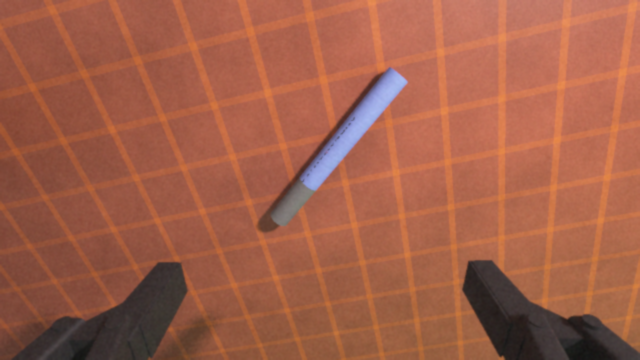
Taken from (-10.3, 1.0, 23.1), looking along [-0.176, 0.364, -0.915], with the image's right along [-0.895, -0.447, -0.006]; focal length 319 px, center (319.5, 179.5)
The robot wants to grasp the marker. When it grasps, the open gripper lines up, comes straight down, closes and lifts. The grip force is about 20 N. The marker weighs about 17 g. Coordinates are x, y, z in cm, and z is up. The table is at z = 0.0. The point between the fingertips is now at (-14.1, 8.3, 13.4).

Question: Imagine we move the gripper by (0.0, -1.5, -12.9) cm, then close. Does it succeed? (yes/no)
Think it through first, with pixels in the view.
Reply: Open fingertips: (259, 142) and (405, 141)
Their height above the table: 0.5 cm
Way in: clear.
The fingers overlap it by 1.1 cm from their tips.
Width at the pads: 2.7 cm
Once gripped, the pads press on it head-on.
Weight: about 17 g
Center of mass: (332, 153), 1.0 cm horizontally from the middle of where it's gripped
The pads can hold that.
Answer: yes

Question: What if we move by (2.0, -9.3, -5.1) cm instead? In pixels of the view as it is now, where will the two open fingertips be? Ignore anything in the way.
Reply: (252, 17) and (512, 13)

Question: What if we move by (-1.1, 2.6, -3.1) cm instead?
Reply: (216, 278) and (426, 277)

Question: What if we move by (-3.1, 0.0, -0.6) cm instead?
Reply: (263, 293) and (520, 292)

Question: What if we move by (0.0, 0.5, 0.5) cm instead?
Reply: (175, 296) and (462, 294)

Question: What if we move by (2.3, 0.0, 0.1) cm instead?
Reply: (123, 256) and (414, 254)

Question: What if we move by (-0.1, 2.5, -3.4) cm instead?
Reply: (197, 267) and (408, 266)

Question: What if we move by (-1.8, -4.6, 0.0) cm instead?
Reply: (275, 200) and (591, 198)

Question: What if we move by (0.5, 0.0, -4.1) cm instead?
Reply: (207, 216) and (422, 215)
